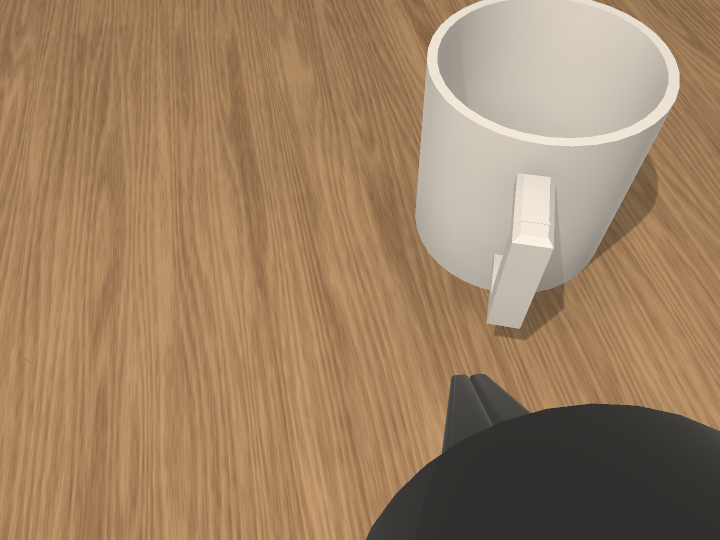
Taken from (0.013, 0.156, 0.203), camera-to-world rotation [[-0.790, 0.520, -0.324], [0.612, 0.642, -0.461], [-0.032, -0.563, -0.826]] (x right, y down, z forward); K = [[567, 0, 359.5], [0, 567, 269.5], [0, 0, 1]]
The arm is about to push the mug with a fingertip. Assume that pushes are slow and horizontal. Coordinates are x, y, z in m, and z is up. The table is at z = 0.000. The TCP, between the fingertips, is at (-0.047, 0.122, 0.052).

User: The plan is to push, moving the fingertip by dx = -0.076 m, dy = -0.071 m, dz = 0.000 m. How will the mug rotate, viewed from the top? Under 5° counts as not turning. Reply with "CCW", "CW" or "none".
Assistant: CW
